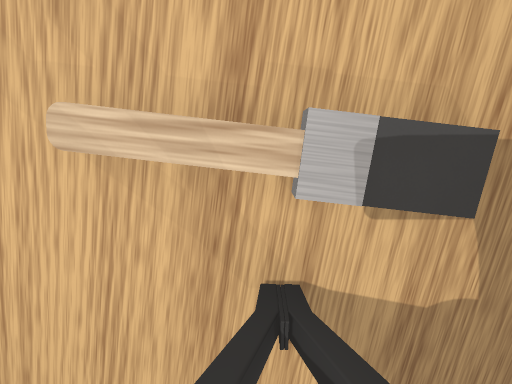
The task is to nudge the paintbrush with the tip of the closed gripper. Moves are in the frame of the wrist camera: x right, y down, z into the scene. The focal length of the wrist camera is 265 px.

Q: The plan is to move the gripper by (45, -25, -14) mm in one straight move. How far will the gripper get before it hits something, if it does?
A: All the way

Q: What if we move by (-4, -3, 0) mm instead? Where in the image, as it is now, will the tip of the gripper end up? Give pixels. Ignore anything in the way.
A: (270, 289)

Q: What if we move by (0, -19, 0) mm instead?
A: (279, 252)
